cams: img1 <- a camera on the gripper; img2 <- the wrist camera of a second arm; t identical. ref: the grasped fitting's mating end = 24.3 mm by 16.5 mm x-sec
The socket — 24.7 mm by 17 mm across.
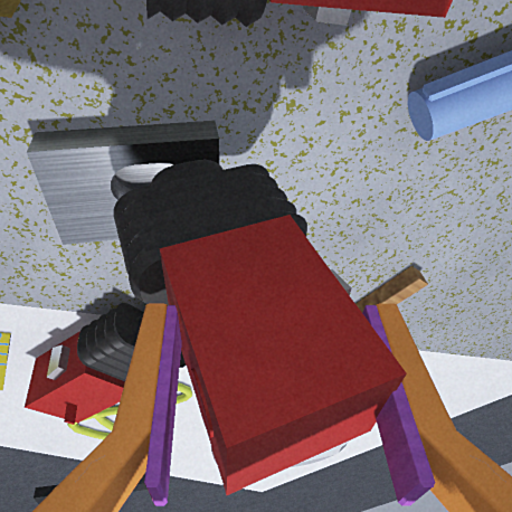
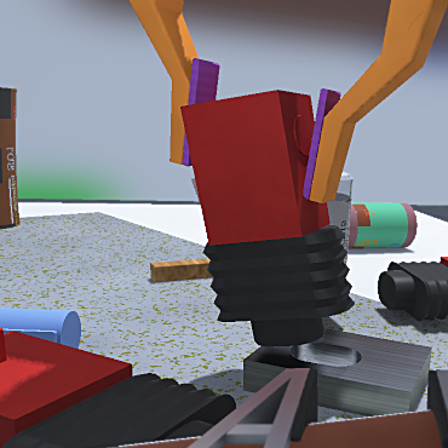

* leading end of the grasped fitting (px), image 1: (187, 183)
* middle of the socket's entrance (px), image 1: (150, 186)
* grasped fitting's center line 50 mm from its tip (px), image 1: (252, 316)
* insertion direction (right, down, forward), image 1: [-0.13, -0.66, 0.74]
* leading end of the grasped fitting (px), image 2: (290, 337)
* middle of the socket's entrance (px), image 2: (325, 353)
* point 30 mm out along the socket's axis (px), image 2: (330, 267)
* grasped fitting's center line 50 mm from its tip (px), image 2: (263, 186)
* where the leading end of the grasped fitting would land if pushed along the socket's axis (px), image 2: (289, 351)
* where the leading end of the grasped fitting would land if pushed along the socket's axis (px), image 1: (186, 174)

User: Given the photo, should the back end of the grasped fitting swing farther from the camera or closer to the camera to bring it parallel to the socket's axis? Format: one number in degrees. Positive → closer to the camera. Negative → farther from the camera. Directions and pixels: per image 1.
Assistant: -1

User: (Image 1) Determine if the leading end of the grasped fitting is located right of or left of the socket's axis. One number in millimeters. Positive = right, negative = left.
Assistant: +11.2

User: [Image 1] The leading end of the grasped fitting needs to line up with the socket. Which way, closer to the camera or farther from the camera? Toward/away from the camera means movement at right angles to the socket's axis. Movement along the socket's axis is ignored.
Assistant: farther

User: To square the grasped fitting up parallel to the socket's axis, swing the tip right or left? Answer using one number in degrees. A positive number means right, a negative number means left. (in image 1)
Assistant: +13

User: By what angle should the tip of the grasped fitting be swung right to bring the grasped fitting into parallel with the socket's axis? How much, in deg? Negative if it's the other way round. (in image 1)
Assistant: +13
